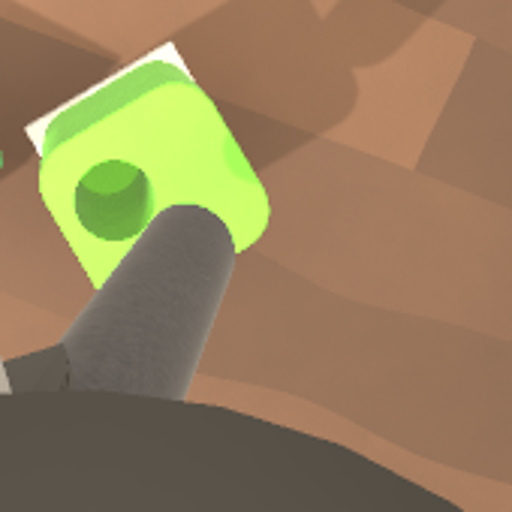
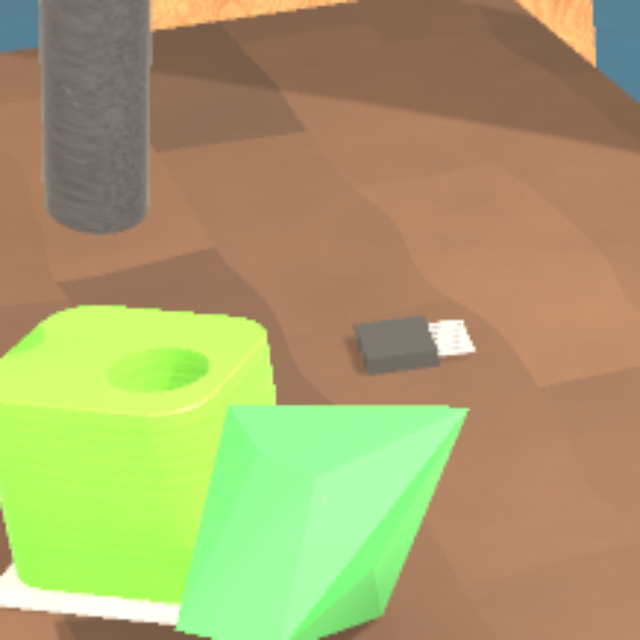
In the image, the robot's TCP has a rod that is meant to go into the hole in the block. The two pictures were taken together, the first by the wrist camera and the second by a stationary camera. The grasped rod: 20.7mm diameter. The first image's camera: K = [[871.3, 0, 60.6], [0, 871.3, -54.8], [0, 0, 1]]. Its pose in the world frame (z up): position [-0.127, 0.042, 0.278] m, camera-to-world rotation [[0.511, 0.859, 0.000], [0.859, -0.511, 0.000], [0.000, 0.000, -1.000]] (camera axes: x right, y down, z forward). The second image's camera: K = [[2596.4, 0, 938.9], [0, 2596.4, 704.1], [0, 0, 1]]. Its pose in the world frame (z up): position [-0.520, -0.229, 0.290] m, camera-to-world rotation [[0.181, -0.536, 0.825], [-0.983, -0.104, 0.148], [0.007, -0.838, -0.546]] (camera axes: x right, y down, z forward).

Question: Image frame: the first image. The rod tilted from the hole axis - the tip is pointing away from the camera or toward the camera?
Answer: Away

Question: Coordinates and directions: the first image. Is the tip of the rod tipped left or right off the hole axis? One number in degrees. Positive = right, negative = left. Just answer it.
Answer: 16.7

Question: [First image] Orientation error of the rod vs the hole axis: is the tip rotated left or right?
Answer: Right

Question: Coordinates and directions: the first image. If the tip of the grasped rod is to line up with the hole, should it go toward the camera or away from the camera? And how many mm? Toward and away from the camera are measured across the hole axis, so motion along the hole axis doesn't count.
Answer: Toward, 5.8 mm

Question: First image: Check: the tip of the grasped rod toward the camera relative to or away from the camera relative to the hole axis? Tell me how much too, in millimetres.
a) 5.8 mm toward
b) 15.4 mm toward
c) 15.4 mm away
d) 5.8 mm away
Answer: d
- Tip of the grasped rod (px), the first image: (189, 249)
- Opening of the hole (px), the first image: (114, 200)
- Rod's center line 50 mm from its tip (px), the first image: (139, 339)
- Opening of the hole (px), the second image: (157, 369)
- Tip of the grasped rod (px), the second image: (96, 203)
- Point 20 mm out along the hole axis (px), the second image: (142, 281)
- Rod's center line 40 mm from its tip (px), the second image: (95, 37)
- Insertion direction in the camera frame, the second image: [-0.01, 0.84, 0.55]
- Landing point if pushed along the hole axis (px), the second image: (122, 347)
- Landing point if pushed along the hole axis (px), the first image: (170, 205)

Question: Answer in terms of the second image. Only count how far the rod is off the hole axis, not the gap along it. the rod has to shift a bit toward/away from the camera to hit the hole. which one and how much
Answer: toward, 13.4 mm

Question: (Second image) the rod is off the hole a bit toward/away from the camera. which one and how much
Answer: away, 13.4 mm
